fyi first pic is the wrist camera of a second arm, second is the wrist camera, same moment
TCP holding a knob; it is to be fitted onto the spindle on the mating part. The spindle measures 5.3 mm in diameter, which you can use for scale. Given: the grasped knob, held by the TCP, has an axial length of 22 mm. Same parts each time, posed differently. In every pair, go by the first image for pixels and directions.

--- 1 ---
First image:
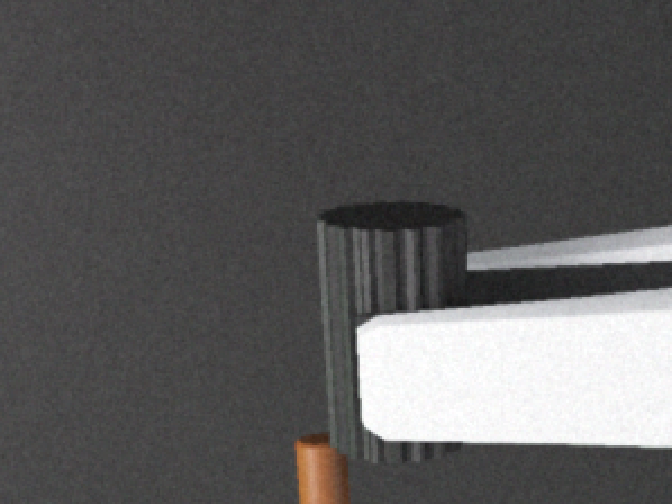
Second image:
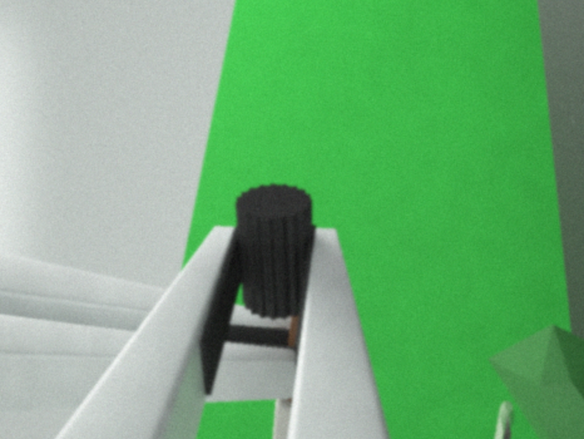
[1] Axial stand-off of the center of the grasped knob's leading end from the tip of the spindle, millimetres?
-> 1 mm

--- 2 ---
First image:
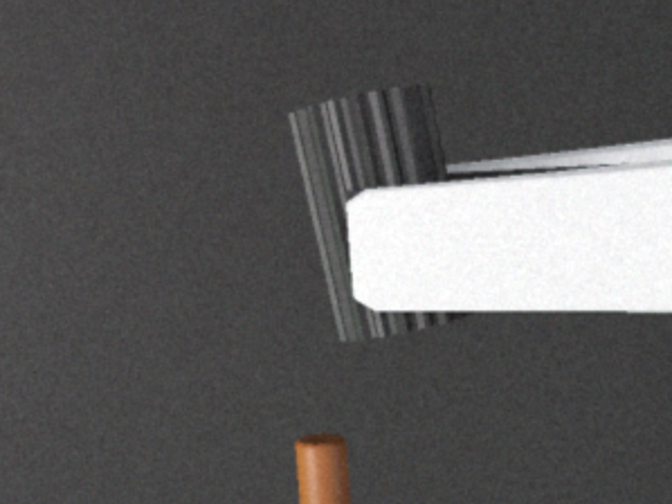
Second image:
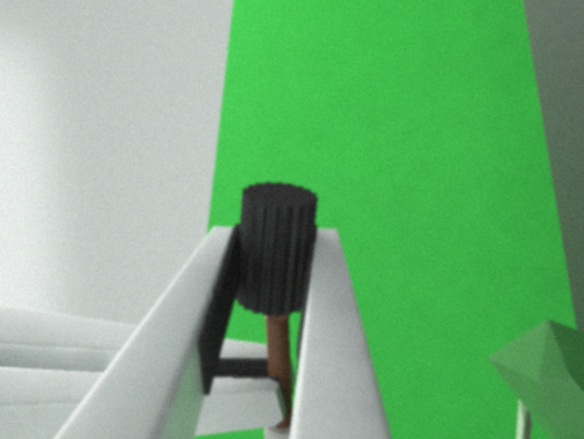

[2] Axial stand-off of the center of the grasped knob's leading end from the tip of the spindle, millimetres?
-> 11 mm

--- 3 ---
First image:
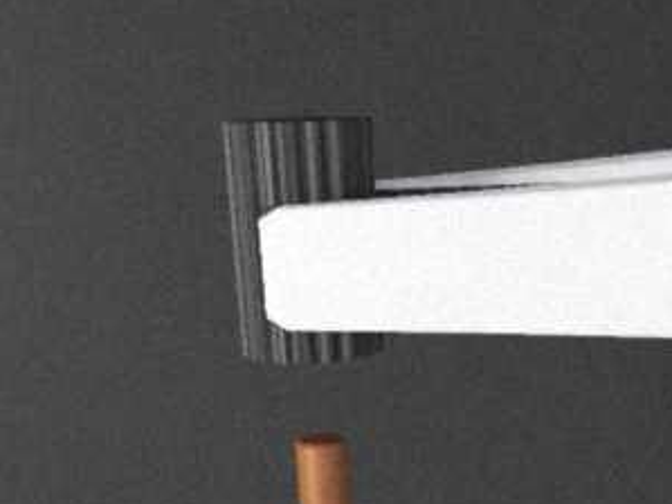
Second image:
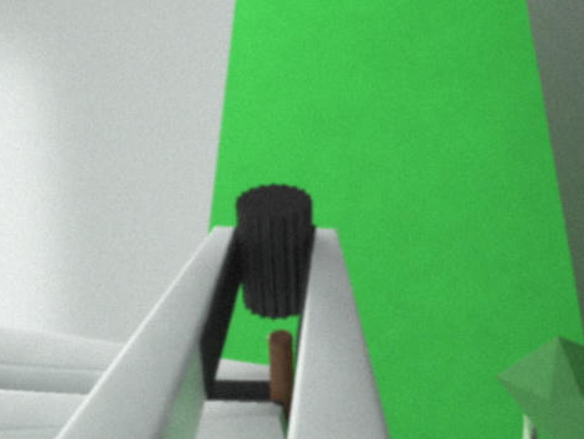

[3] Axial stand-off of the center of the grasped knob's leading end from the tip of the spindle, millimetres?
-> 9 mm

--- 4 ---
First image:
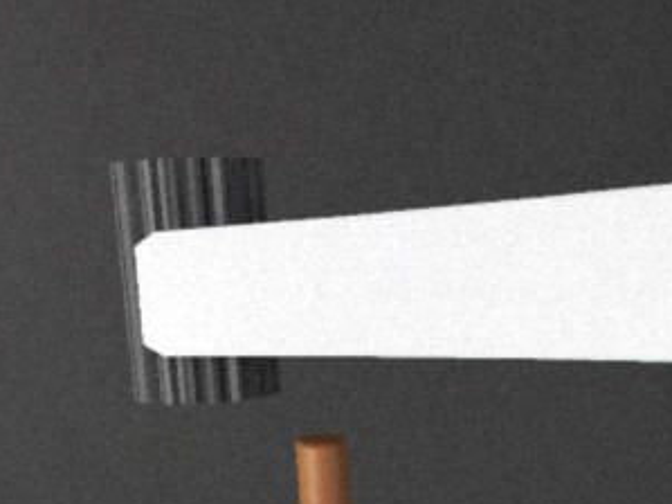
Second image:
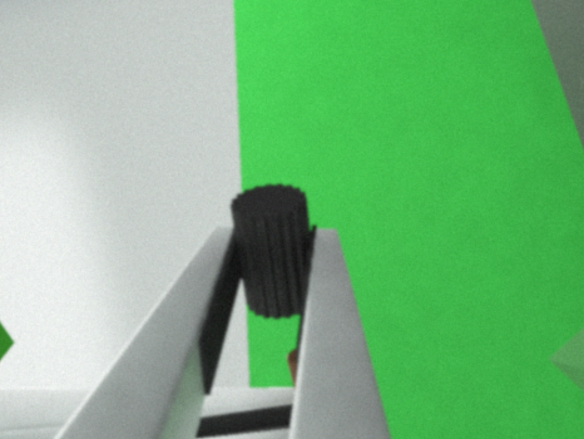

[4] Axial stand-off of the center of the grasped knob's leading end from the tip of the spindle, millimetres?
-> 6 mm

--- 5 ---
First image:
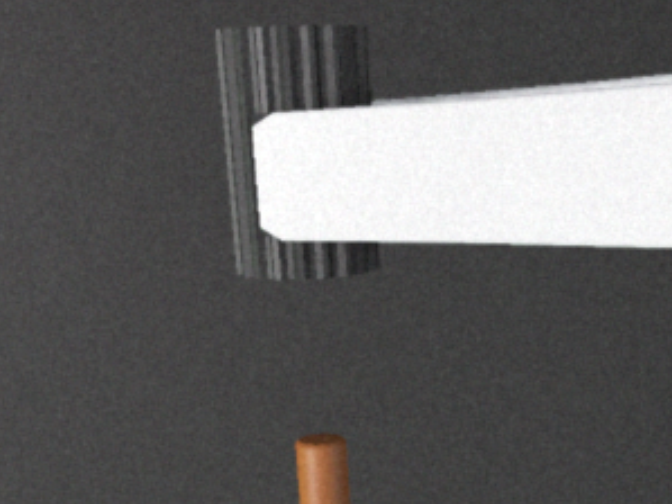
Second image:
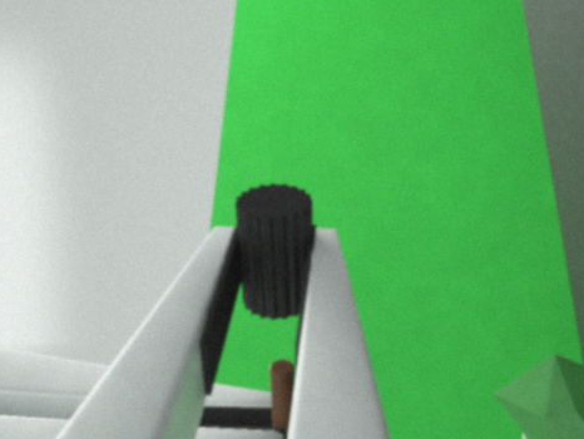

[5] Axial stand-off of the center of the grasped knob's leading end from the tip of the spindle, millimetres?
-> 18 mm
